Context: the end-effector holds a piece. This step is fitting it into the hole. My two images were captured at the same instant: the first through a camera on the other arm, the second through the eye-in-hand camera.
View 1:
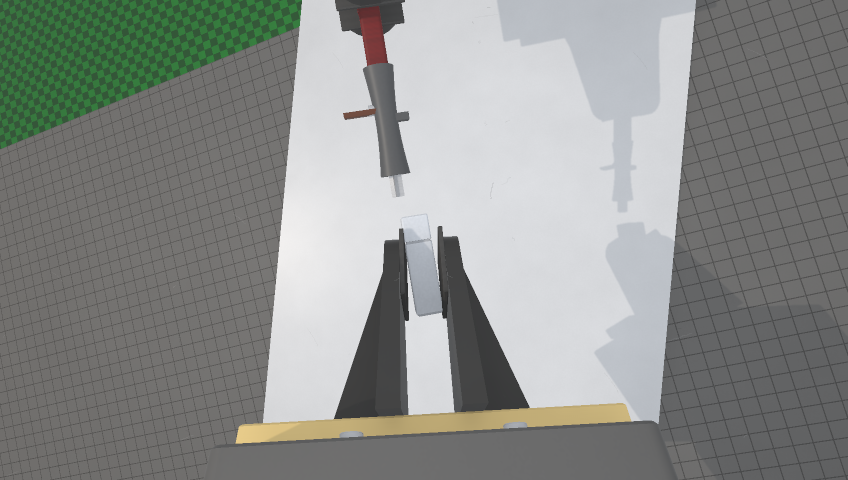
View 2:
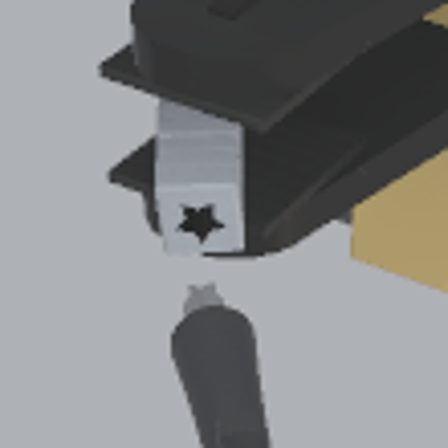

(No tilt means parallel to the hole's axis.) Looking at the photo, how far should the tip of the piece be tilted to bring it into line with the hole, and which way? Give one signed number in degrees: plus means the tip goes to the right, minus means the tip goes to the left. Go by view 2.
9°
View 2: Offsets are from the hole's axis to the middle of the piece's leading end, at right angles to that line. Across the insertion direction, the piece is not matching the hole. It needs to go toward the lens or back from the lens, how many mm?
Toward the lens, 3.5 mm.
